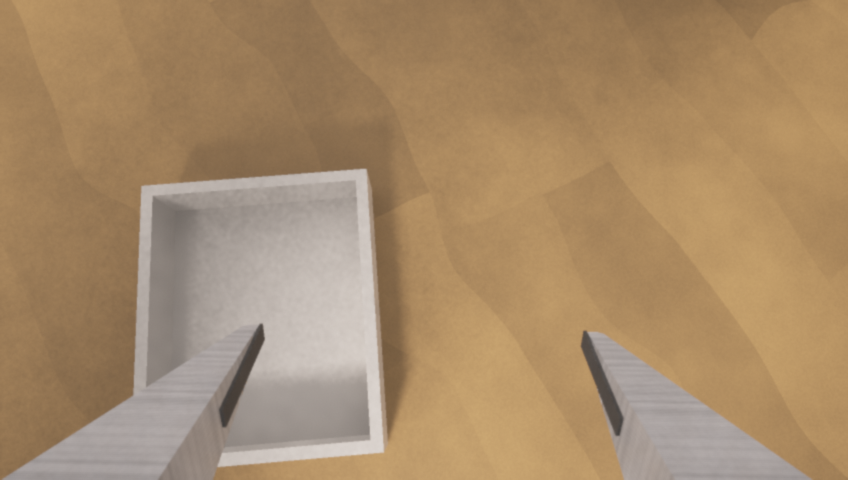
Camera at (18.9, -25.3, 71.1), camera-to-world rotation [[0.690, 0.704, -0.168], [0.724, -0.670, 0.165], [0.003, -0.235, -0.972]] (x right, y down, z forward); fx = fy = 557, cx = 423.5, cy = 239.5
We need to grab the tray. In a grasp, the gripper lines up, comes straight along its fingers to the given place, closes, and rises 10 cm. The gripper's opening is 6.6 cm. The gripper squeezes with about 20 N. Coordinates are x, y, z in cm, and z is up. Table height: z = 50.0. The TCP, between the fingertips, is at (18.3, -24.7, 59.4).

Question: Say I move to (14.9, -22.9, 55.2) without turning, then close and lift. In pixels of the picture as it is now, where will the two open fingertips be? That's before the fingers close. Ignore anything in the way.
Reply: (278, 215) and (499, 219)

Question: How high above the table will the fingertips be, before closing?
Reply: 5.2 cm

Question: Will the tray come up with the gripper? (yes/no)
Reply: no

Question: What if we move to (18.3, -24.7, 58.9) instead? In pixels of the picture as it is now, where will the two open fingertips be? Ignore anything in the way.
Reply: (270, 333) and (575, 339)

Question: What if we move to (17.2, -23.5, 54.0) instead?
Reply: (318, 290) and (531, 295)
